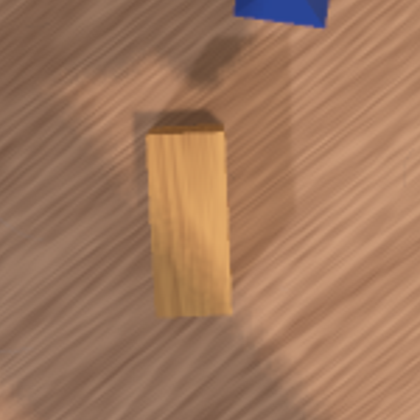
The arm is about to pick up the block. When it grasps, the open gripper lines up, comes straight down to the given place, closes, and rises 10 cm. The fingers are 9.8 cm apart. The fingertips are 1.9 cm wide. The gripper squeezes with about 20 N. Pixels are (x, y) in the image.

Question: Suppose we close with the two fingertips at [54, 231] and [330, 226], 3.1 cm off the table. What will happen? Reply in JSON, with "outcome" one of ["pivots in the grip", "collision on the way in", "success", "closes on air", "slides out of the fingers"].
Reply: {"outcome": "closes on air"}
